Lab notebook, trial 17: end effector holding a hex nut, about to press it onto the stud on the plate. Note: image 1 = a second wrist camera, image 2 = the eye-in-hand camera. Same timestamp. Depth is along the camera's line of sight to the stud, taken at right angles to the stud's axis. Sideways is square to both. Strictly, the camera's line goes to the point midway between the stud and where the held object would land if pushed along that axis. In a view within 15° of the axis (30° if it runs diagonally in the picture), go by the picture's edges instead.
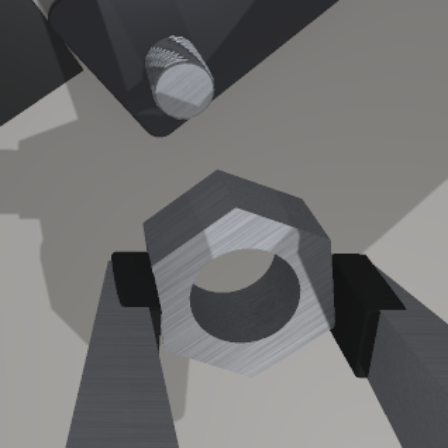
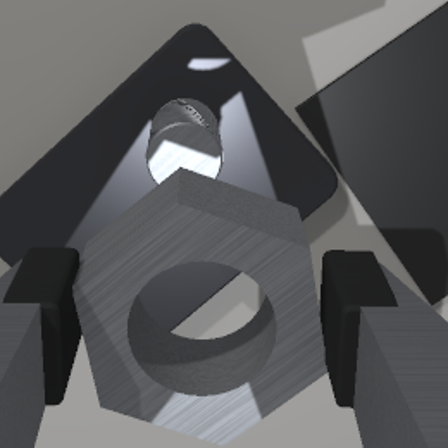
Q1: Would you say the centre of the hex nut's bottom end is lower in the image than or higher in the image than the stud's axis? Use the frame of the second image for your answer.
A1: higher
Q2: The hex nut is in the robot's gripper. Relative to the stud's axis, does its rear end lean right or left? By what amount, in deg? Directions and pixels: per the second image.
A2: left, 1°
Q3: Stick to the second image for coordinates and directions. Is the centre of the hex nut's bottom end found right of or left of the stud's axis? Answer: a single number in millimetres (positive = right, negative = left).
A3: +3
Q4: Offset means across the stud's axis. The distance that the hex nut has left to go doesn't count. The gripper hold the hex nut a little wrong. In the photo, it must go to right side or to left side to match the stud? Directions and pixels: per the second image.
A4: Left side
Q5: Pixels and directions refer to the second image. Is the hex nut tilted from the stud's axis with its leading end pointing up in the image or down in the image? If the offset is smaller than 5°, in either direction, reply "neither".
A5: neither
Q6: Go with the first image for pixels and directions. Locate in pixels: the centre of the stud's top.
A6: [184, 91]
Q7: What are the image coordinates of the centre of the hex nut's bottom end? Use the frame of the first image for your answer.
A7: [225, 250]
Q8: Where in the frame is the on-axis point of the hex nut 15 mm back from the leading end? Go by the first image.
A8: [242, 290]
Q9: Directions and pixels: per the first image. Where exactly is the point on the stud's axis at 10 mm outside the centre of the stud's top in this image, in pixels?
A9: [188, 101]
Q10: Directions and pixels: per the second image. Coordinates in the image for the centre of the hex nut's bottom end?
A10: [202, 280]
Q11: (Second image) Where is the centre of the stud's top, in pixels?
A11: [184, 160]
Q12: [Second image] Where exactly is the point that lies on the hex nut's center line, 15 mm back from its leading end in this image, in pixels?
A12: [201, 323]
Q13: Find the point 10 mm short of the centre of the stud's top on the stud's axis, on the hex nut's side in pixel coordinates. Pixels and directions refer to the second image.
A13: [184, 170]
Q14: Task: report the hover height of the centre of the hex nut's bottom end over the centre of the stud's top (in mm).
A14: 90 mm
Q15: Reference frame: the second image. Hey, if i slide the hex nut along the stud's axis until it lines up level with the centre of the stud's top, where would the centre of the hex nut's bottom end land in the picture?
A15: [197, 142]
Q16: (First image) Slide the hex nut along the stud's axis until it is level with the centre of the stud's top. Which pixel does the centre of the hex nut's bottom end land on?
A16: [173, 104]
